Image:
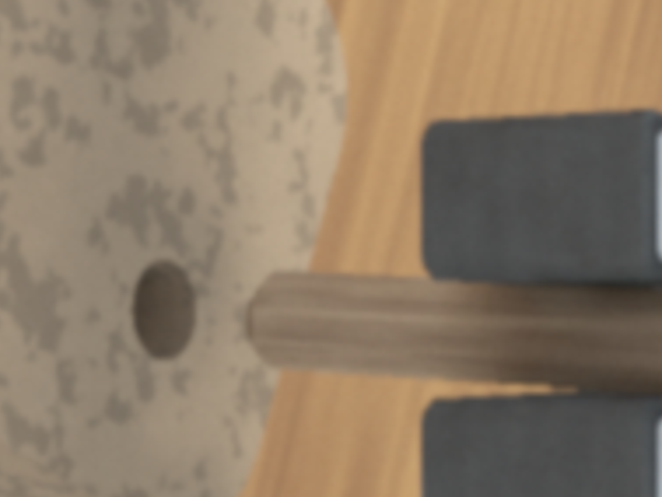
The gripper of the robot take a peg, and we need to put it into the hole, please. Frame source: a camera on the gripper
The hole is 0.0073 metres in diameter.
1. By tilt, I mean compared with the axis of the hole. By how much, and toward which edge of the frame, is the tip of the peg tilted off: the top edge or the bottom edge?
3° toward the top edge
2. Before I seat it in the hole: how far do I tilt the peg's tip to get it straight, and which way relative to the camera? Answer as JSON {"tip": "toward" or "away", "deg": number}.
{"tip": "away", "deg": 4}
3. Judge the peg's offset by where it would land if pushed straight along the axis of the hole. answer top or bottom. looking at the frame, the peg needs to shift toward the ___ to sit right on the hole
top
